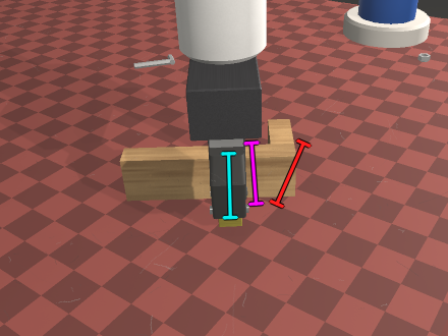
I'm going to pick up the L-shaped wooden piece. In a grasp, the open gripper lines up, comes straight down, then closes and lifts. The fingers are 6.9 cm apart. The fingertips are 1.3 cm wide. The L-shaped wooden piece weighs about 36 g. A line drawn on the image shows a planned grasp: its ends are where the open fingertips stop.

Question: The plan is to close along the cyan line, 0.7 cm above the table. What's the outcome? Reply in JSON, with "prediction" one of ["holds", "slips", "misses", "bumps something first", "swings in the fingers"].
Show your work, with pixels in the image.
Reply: Open fingertips: [228, 153] and [230, 217]
Way in: clear.
The fingers overlap it by 2.3 cm from their tips.
Width at the pads: 1.4 cm
Once gripped, the pads press on it head-on.
Weight: about 36 g
Center of mass: [227, 167], 0.5 cm horizontally from the middle of where it's gripped
The pads can hold that.
Answer: {"prediction": "holds"}
